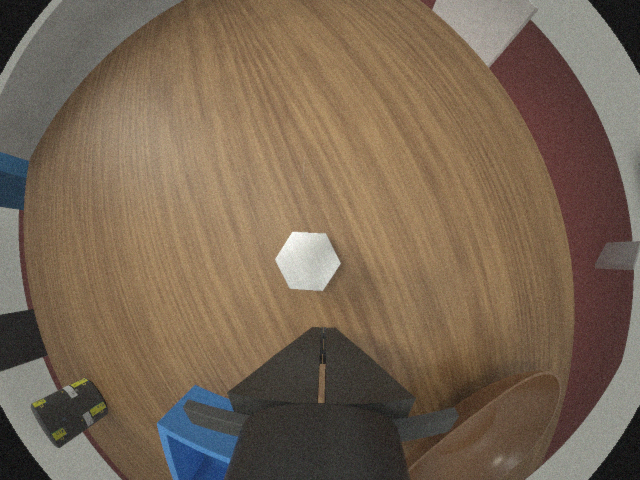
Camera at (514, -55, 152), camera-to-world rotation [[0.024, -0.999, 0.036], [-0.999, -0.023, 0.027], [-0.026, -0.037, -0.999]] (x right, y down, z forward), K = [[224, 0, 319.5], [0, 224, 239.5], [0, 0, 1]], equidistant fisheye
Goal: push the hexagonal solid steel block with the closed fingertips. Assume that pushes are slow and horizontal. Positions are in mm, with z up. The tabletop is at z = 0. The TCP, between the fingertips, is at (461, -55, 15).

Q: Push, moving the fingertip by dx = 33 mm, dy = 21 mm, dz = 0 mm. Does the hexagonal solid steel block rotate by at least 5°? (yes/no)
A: yes

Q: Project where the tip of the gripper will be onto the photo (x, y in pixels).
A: (291, 279)

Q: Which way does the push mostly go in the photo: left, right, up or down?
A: up

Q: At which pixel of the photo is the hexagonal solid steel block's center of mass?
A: (308, 260)

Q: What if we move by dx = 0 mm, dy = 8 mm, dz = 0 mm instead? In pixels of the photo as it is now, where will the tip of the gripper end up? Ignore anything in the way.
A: (311, 330)

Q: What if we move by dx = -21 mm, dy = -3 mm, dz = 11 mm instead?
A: (327, 366)

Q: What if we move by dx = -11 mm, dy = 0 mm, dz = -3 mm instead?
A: (323, 344)

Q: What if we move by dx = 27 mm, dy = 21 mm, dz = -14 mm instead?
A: (293, 284)

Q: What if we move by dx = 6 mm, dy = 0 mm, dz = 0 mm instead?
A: (323, 321)

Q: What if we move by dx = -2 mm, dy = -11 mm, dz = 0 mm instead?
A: (341, 333)
